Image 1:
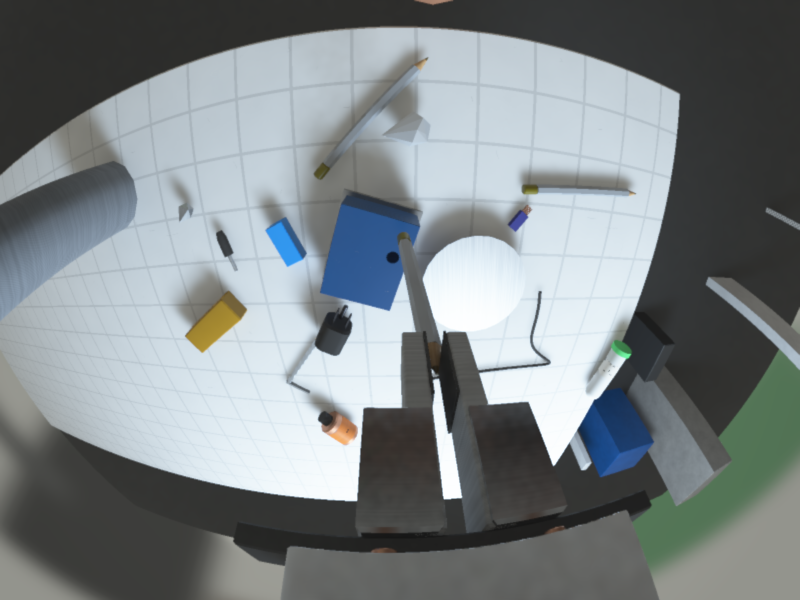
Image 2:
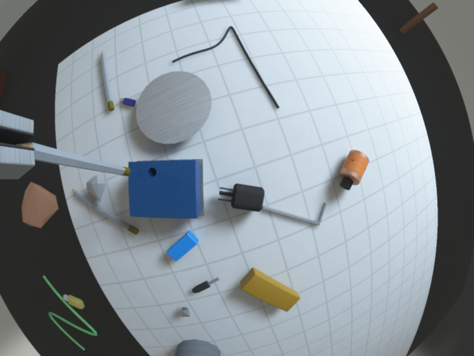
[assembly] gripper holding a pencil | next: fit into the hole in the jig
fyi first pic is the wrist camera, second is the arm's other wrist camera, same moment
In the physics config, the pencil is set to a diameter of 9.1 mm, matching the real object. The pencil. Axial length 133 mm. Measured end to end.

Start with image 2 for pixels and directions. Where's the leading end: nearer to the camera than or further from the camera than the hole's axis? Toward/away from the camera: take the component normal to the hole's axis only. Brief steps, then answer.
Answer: Image 2: leading end at (127, 171), hole at (152, 172)
Image 1: leading end at (403, 237), hole at (392, 257)
Let g be the gap along the axis, d the offset away from image 2's camera, and s the offset downward in image 2
s ≈ 1.1 mm
In image 2 it looks 27.0 mm out along the axis: 0.38 g + 0.93 d - 0.01 s = 27.0
In image 1 it looks -14.3 mm out along the axis: 0.39 g - 0.86 d - 0.34 s = -14.3
Solving: g = 14.9 mm, d = 23.0 mm
Answer: Further
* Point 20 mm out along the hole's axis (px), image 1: (392, 268)
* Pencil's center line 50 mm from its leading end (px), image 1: (411, 268)
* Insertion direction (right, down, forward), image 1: [-0.02, -0.51, 0.86]
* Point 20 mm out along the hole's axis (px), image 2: (144, 171)
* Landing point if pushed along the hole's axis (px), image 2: (133, 172)
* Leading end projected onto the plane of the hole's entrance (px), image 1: (402, 230)

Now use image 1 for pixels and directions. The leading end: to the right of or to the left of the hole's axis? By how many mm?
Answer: Right, 8.5 mm
